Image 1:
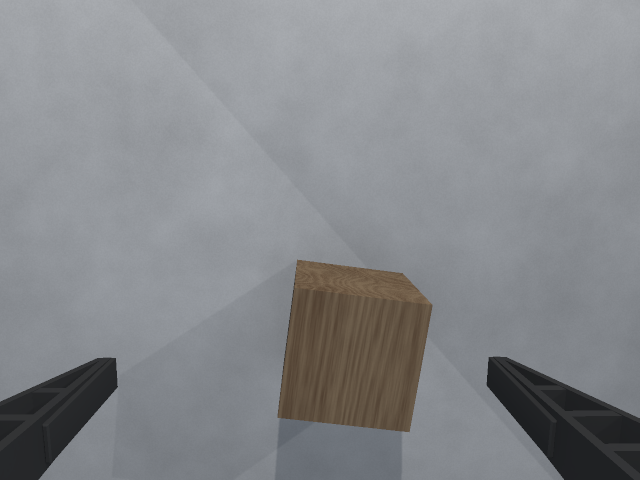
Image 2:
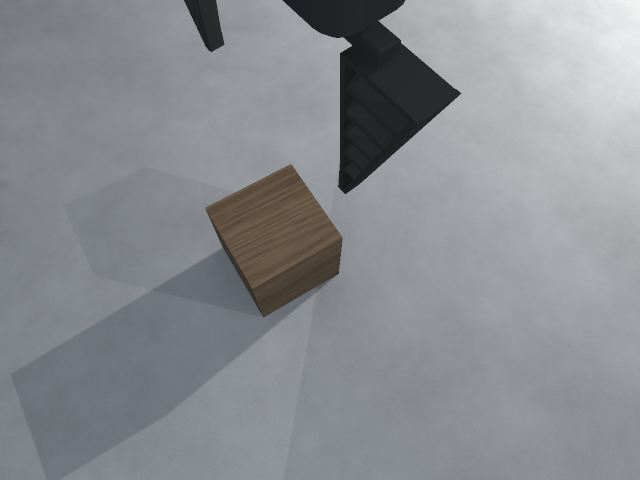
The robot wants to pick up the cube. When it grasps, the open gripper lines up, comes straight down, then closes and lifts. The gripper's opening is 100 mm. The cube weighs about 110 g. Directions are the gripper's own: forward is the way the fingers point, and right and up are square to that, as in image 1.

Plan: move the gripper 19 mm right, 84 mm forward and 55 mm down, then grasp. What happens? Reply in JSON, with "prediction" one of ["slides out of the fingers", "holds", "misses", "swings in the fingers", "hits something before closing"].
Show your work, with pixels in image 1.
Open fingertips: [239, 401] and [447, 400]
Their height above the table: 29 mm
Way in: clear.
The fingers overlap it by 27 mm from their tips.
They meet a corner or a slope.
That's too steep for friction to hold.
Answer: {"prediction": "slides out of the fingers"}
